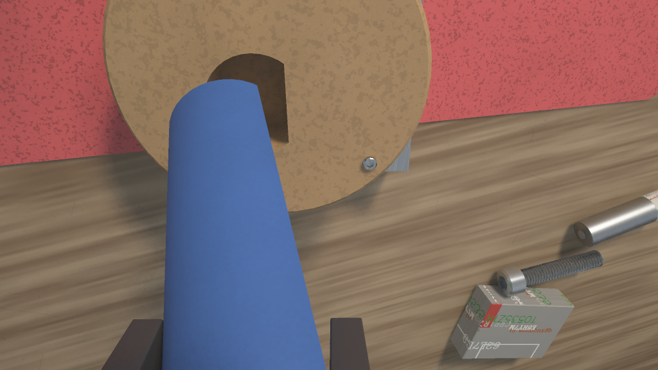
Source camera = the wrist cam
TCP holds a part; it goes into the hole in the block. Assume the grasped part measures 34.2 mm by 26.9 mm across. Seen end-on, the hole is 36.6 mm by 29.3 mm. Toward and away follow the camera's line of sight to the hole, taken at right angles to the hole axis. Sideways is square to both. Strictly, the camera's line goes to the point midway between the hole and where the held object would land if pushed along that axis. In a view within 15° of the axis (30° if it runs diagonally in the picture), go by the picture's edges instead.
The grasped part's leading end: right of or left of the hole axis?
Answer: Left
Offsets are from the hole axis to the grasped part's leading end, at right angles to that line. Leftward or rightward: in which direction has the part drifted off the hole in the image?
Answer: Leftward
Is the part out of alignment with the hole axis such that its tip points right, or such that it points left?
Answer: Left
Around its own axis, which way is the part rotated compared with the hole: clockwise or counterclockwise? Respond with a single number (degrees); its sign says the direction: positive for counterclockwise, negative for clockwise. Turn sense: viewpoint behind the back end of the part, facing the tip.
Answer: +1
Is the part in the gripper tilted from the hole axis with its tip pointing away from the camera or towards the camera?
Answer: Towards
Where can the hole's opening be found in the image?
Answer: (255, 105)
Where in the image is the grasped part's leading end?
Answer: (229, 128)
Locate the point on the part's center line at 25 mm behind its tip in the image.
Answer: (236, 182)
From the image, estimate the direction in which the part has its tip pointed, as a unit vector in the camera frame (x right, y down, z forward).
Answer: [-0.23, -0.66, 0.72]
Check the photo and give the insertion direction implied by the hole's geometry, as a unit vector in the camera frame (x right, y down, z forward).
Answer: [0.01, -0.50, 0.87]
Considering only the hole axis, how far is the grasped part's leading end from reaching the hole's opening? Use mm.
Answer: 27 mm
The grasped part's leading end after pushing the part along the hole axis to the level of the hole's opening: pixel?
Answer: (244, 98)
